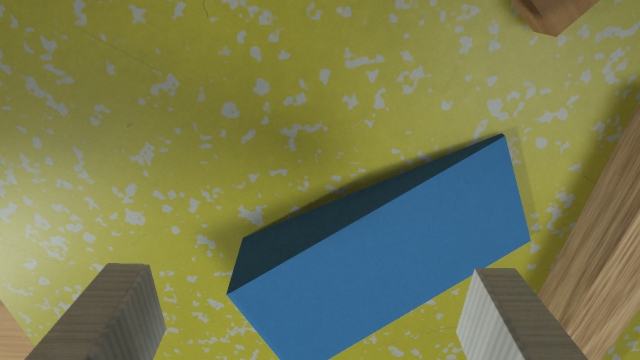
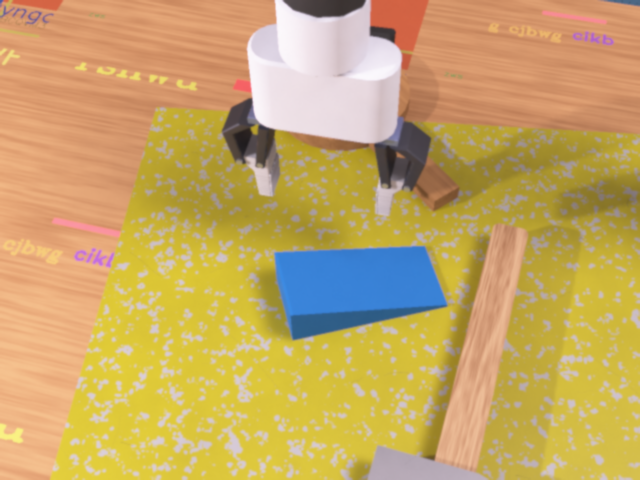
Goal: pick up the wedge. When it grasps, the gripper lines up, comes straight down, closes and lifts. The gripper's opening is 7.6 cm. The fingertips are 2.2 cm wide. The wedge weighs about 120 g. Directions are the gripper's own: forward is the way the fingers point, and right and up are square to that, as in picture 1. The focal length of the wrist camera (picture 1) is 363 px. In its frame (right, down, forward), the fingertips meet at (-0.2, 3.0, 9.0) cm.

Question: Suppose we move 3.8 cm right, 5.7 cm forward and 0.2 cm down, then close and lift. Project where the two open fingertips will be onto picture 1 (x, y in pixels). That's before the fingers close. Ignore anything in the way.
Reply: (313, 190) and (506, 193)

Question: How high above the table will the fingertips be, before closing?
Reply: 1.3 cm

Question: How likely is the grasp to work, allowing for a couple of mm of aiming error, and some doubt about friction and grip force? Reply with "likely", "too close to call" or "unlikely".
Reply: unlikely
